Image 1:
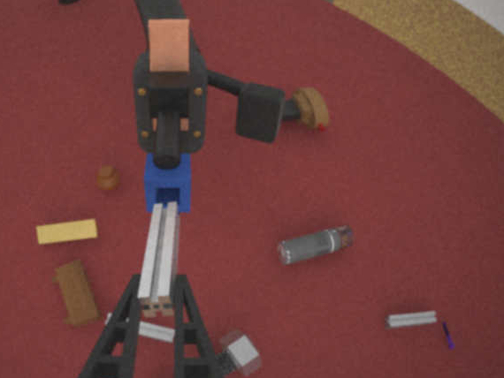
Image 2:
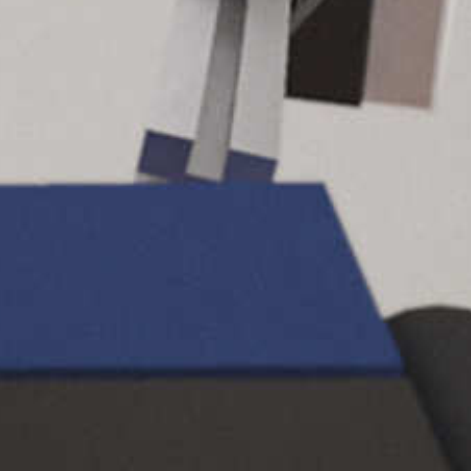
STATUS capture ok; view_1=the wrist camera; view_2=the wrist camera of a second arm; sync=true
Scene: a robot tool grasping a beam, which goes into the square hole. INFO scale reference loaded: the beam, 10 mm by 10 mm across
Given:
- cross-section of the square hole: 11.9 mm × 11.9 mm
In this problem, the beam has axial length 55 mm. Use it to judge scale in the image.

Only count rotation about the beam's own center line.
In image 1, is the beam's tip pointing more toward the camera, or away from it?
Away

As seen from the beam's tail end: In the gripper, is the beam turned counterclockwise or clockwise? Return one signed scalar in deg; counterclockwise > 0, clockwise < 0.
9

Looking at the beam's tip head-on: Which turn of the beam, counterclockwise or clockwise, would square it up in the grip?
Counterclockwise
